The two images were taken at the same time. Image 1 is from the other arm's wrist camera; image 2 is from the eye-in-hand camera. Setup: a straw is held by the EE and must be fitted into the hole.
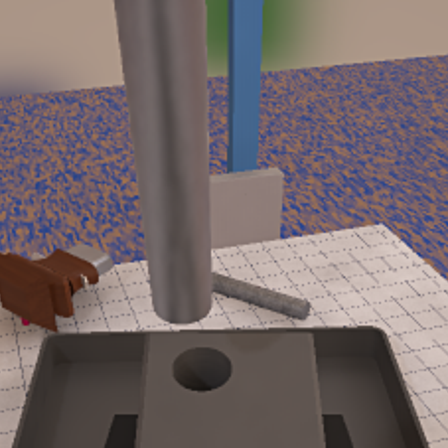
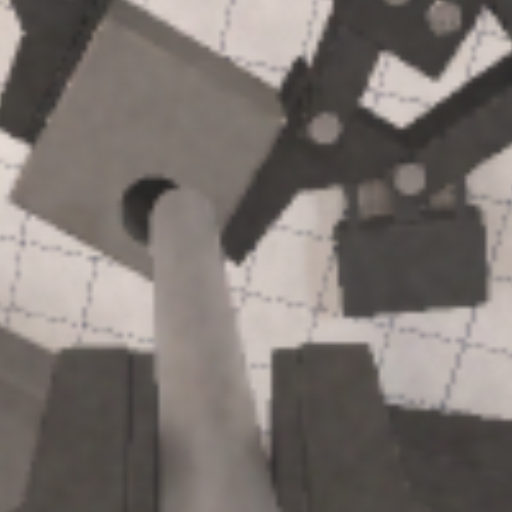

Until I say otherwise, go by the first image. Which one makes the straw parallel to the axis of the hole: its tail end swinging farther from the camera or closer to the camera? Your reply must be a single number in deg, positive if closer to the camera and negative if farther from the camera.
-2
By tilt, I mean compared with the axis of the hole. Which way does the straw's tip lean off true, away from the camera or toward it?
Away
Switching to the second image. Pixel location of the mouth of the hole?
[154, 211]
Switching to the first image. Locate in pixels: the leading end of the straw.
[182, 302]
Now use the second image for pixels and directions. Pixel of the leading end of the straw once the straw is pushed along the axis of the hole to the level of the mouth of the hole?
[183, 191]
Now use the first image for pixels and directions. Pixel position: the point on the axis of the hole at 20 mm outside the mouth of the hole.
[198, 269]
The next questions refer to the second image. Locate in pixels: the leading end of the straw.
[182, 218]
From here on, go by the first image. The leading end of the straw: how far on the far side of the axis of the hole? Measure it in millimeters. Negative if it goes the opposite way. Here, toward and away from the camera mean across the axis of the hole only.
-4.4
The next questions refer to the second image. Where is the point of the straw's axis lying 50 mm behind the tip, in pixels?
[193, 307]
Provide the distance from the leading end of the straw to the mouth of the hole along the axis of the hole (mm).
17.8 mm
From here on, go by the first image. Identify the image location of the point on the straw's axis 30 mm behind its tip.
[165, 77]
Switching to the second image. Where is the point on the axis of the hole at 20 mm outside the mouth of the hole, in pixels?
[151, 243]
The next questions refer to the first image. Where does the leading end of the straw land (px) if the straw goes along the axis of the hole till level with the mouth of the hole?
[187, 389]
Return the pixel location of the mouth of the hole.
[202, 368]
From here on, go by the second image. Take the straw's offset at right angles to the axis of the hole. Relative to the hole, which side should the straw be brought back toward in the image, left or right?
Left
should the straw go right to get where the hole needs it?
no
